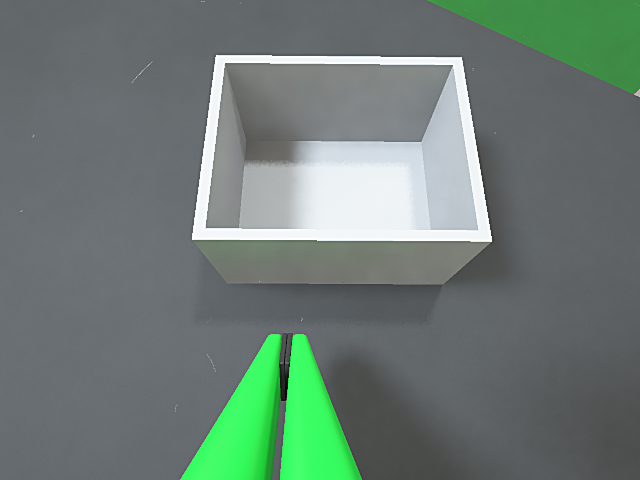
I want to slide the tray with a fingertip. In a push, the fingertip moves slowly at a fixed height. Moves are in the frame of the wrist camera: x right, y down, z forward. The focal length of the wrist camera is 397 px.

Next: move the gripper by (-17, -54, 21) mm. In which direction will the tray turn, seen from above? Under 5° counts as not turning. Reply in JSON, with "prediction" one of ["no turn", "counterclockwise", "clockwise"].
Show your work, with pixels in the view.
The push goes from (288, 351) to (249, 201).
In the view, it goes mostly up.
The center of mass is at (336, 183). Projected to the push's height, it's at (337, 167).
The push's line passes left of the center of mass.
Pushing up, left of the center of mass, turns it clockwise.
Answer: {"prediction": "clockwise"}
